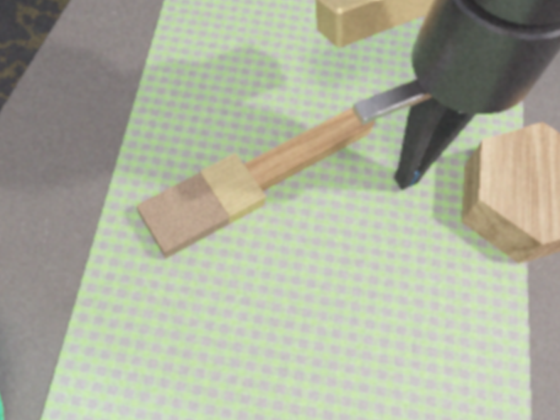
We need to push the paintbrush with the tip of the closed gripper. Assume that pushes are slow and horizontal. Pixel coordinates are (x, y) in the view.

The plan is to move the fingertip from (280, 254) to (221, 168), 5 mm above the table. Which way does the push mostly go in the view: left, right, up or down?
up

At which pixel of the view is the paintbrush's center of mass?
(249, 179)

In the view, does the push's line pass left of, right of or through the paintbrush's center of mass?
Left of it

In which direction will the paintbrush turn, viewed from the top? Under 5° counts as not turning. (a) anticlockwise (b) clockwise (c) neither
b
